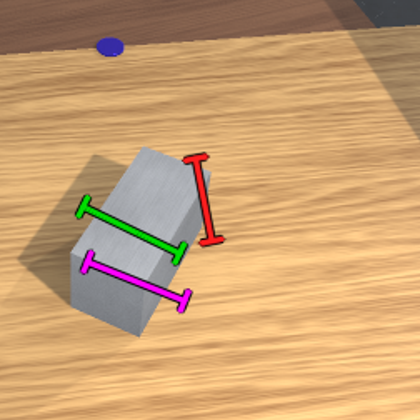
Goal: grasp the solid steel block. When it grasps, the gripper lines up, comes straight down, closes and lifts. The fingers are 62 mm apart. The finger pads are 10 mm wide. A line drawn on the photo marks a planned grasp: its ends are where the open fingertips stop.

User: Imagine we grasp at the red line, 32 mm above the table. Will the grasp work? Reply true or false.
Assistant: false
